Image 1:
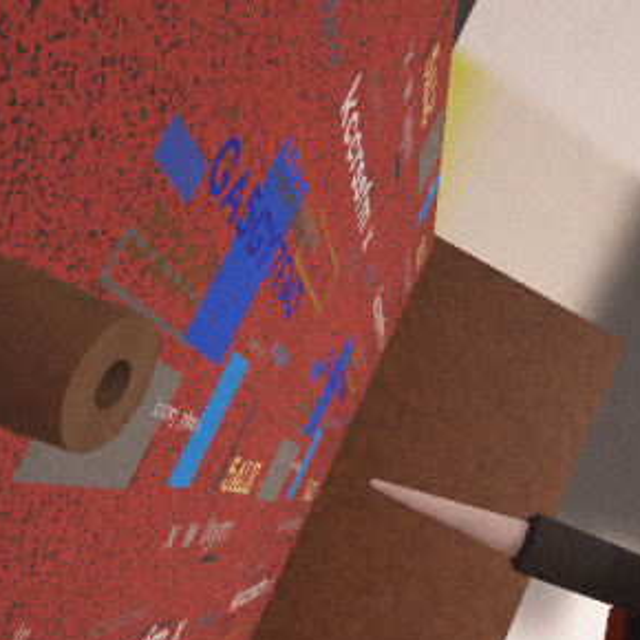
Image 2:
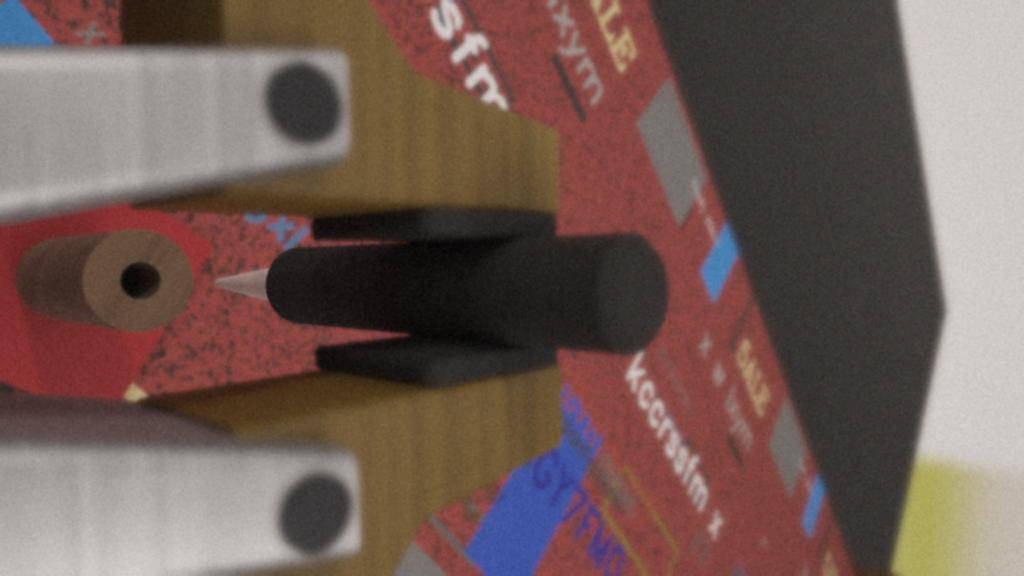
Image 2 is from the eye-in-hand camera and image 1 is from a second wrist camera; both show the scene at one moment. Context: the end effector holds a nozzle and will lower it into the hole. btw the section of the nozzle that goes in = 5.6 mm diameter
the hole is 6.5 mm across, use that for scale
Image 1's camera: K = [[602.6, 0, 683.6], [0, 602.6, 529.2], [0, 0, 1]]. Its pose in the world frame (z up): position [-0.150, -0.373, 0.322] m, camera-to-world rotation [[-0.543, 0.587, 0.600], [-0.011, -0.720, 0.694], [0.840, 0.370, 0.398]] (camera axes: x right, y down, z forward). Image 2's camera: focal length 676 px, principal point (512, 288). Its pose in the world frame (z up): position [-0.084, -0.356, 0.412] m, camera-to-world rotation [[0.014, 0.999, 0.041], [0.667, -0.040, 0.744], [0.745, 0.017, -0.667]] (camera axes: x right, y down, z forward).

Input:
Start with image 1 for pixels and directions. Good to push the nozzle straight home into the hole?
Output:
Yes. It's lined up and straight, so guide it straight in.
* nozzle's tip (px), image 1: (371, 482)
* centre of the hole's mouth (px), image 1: (113, 385)
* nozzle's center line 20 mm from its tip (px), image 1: (512, 536)
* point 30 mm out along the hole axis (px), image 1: (382, 487)
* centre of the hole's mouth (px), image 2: (140, 280)
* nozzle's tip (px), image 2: (218, 283)
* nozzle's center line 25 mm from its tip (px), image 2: (314, 285)
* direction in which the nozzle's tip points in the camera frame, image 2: [-0.75, -0.02, 0.67]
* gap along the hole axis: 28 mm
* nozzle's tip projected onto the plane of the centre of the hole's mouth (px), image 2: (142, 281)
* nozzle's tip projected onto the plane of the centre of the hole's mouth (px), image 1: (115, 384)
